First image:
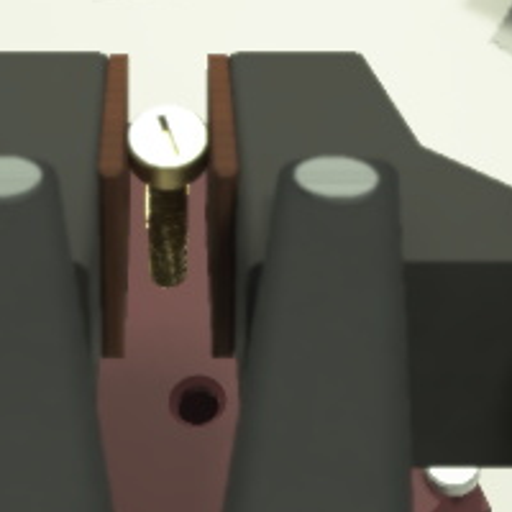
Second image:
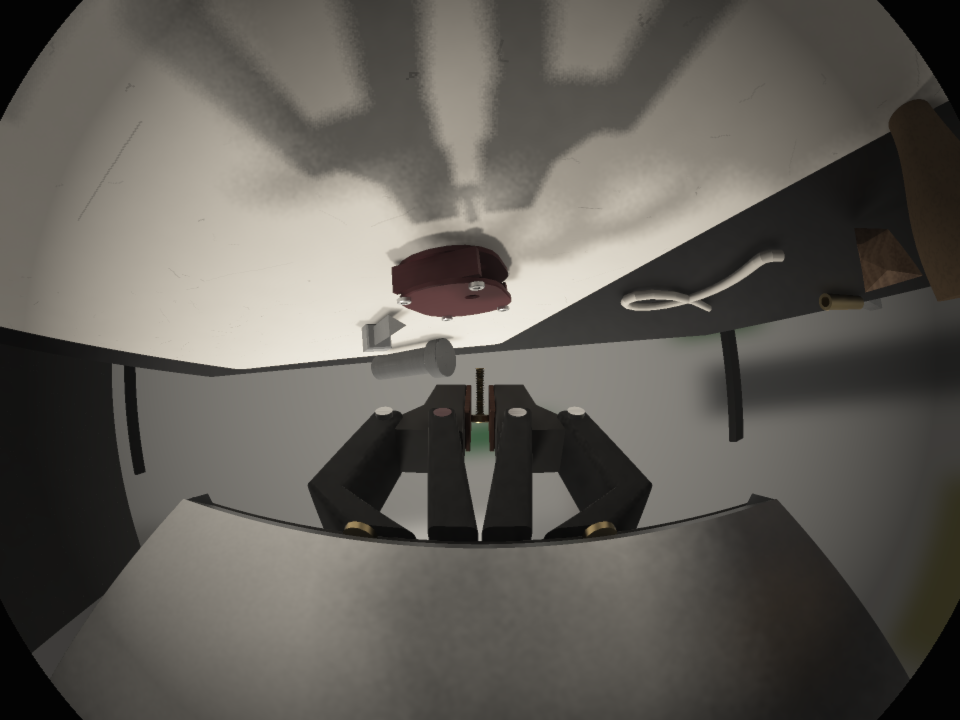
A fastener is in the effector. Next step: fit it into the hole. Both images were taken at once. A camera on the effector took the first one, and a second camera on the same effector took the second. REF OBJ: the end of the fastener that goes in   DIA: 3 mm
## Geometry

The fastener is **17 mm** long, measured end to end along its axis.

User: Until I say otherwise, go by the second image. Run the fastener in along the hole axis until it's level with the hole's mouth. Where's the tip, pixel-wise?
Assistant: (471,294)

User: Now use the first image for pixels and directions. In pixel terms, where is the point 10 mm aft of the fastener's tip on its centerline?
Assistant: (168,195)

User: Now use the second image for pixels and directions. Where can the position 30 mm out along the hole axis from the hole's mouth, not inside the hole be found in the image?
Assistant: (482,387)

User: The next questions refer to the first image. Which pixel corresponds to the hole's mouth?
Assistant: (197,401)

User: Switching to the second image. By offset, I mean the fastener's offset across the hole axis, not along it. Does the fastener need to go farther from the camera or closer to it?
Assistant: Farther from the camera, by 2.8 mm.

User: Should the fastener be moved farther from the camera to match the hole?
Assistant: Yes

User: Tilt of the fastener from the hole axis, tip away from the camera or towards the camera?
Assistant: away

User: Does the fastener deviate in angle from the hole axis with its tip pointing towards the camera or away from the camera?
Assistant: away

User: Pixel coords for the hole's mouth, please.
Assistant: (472,296)

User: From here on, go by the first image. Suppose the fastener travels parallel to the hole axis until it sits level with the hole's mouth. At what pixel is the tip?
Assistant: (198,430)

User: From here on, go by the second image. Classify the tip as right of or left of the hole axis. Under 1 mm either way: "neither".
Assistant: neither

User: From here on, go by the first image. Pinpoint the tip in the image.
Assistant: (168,272)

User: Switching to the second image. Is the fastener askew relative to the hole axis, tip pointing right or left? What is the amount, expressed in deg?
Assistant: 6 degrees right

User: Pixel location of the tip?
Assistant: (480,368)

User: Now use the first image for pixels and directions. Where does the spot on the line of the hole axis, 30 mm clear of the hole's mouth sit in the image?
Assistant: (158,193)

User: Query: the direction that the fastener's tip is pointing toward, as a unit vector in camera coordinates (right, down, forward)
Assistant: [0.00, 0.71, 0.71]

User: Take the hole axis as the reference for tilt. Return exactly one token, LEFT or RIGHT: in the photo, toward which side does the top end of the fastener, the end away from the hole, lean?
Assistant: RIGHT

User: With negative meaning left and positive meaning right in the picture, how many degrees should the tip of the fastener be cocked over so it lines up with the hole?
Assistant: 6°
